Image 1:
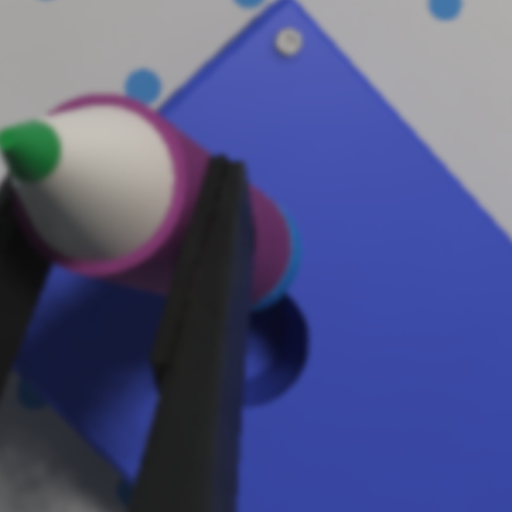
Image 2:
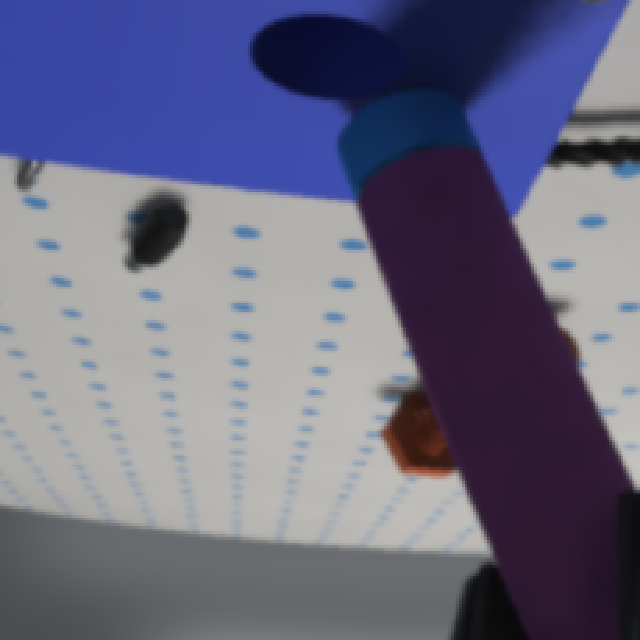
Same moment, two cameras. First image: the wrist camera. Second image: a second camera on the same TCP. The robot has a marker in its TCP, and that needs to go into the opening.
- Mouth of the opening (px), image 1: (245, 343)
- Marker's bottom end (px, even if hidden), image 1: (243, 252)
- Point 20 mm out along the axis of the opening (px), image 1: (263, 365)
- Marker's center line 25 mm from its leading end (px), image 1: (207, 235)
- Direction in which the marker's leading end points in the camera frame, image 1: [0.00, 0.08, 1.00]
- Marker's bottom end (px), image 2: (398, 125)
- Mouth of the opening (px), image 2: (327, 59)
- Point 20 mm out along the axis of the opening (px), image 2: (313, 201)
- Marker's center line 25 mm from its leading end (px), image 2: (463, 287)
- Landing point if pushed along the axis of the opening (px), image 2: (399, 106)
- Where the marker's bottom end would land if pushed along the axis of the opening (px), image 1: (241, 251)
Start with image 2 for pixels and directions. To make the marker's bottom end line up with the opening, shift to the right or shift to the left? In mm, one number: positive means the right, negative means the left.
-9.9
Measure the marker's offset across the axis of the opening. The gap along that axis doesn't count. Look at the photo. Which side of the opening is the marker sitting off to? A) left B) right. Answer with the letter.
B
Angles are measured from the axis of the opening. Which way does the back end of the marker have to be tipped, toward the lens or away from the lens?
Away from the lens
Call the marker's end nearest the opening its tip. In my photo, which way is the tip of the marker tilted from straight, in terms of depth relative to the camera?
Away from the camera
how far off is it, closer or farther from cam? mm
farther, 10.0 mm
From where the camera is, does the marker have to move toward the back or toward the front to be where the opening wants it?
front
